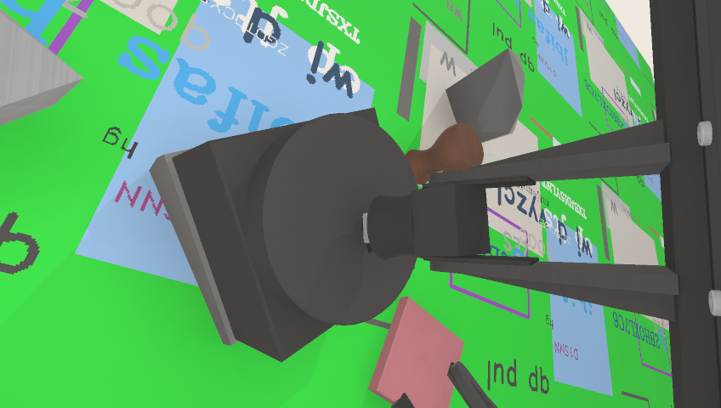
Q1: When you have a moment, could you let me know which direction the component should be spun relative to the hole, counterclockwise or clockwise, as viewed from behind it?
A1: Counterclockwise
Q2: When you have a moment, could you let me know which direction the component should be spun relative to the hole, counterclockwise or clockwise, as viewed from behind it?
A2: Counterclockwise
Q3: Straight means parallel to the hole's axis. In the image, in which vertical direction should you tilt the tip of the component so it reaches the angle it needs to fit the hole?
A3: Up
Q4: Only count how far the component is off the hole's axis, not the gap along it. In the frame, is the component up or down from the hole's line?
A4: It's up from the line in the frame.
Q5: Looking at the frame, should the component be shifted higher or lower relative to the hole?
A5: Lower
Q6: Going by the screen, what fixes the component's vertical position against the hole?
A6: Bring it lower
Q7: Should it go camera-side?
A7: No.
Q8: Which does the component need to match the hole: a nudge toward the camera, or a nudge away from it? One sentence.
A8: It needs a nudge away from the camera.
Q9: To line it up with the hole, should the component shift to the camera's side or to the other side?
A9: the other side
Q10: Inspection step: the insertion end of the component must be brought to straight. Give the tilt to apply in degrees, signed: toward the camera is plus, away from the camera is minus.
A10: 1.7°
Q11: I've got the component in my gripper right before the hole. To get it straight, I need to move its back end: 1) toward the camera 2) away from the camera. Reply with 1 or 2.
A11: 2
